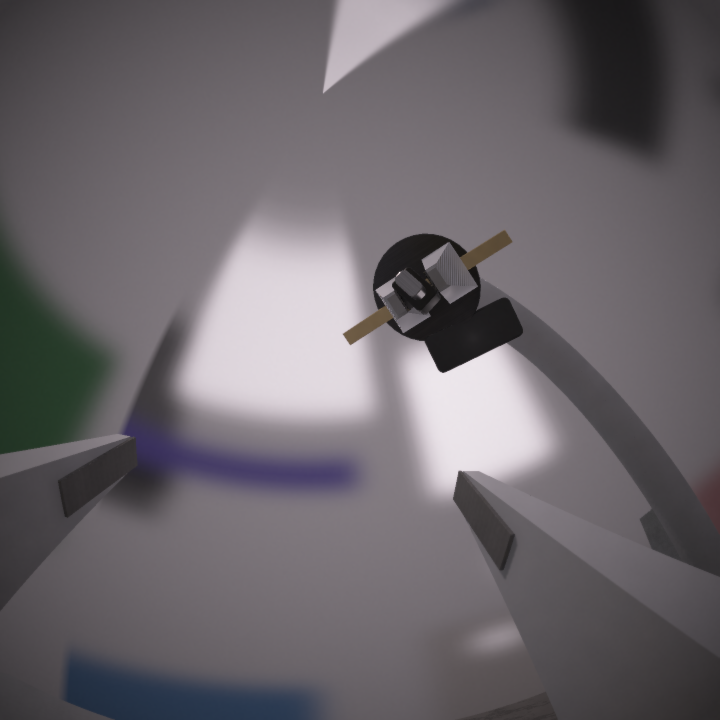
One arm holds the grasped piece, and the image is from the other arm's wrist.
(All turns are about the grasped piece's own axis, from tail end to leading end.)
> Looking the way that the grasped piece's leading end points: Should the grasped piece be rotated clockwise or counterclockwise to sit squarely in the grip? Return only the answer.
Counterclockwise

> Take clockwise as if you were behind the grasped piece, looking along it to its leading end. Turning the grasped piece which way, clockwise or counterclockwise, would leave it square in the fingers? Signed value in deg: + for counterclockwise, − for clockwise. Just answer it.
+16

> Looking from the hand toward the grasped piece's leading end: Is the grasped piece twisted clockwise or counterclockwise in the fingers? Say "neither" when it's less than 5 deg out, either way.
Clockwise
